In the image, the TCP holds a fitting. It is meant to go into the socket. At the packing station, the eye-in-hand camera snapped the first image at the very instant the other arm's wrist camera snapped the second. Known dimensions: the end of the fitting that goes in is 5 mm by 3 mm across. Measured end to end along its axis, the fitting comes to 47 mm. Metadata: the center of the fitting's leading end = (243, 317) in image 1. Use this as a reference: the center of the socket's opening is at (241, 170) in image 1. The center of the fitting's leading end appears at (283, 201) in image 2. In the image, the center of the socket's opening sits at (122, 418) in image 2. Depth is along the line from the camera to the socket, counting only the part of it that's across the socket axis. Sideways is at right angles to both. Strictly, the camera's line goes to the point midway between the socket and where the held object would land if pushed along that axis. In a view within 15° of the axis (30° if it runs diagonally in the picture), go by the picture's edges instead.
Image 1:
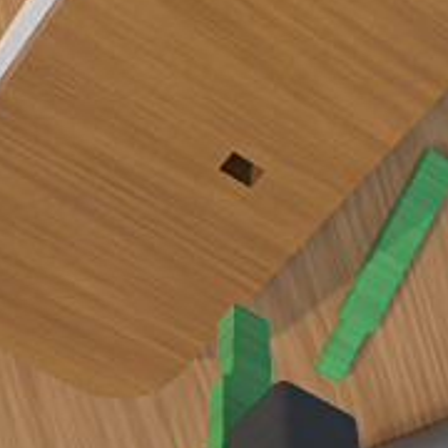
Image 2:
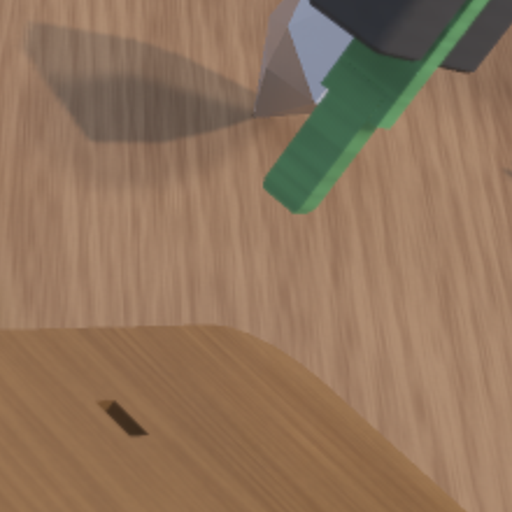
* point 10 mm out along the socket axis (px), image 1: (242, 214)
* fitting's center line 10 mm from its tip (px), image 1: (244, 388)
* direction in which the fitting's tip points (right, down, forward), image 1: [0.00, -0.41, 0.91]
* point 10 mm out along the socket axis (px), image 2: (175, 347)
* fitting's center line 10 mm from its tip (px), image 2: (347, 116)
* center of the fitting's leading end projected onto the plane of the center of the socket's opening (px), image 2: (122, 418)
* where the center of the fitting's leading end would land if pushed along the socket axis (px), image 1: (241, 170)
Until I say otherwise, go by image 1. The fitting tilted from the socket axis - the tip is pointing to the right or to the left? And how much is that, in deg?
0 degrees
